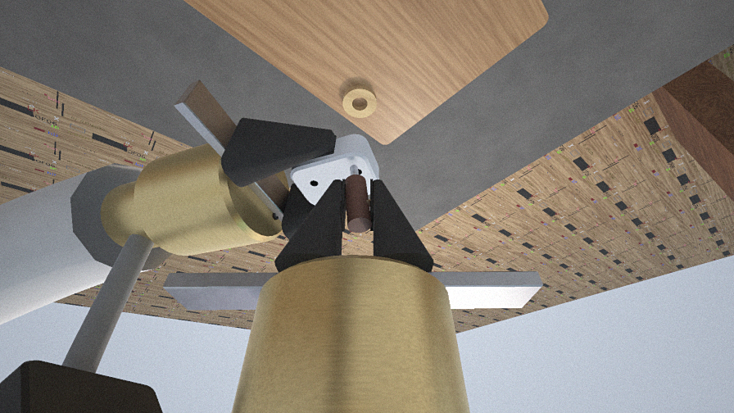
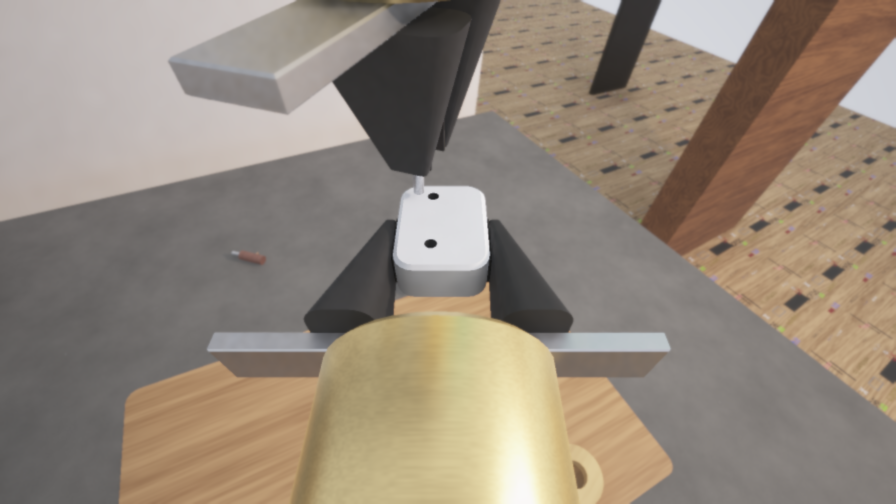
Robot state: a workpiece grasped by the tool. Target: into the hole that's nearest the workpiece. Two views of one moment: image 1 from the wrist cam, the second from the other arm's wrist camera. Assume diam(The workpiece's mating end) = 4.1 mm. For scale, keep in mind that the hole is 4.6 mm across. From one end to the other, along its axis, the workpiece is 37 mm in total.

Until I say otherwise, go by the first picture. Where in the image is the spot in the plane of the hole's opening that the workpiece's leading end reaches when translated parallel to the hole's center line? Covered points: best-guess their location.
(353, 164)
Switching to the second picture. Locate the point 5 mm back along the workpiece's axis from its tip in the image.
(418, 180)
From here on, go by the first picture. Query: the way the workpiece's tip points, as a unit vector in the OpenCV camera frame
[-0.11, -0.74, 0.66]
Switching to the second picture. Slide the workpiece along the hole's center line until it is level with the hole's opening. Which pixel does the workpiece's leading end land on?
(419, 196)
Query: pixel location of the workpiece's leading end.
(419, 192)
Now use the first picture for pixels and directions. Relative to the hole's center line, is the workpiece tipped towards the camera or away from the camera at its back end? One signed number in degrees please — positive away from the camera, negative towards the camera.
-2
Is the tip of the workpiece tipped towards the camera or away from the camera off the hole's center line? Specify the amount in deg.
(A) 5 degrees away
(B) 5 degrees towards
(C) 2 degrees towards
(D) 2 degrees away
D
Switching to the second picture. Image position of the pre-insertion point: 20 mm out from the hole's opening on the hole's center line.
(431, 151)
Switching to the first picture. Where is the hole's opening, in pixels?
(357, 172)
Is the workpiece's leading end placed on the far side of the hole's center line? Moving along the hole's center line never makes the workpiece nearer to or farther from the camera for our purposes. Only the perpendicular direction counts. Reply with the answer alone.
No
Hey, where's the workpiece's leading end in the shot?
(353, 167)
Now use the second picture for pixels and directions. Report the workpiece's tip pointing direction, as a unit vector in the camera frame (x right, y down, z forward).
[-0.01, 0.75, 0.66]
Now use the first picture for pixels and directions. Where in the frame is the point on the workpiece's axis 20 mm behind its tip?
(356, 196)
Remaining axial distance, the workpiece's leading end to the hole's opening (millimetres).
2.1 mm
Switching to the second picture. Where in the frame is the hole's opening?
(433, 196)
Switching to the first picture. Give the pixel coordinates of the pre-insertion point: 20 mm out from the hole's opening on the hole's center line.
(357, 200)
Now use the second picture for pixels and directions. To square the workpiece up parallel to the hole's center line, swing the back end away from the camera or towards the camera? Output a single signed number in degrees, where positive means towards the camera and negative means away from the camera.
5
